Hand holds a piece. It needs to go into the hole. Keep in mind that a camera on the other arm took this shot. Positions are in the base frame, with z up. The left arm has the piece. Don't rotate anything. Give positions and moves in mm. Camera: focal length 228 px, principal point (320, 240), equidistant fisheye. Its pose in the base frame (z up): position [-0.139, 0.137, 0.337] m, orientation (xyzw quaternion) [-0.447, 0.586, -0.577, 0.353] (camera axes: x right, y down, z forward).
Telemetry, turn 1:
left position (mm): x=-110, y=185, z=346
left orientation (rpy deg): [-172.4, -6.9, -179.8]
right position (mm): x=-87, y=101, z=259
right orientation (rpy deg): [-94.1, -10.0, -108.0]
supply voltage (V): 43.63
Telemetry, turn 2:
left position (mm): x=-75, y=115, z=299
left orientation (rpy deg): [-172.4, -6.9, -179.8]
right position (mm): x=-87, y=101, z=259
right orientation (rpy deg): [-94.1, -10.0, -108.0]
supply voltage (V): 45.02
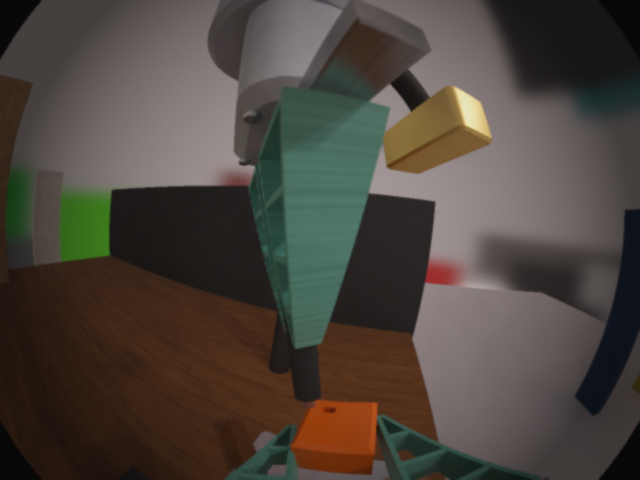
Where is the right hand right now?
x=-87, y=101, z=259
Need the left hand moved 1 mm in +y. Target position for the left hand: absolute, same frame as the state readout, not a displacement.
x=-75, y=116, z=299
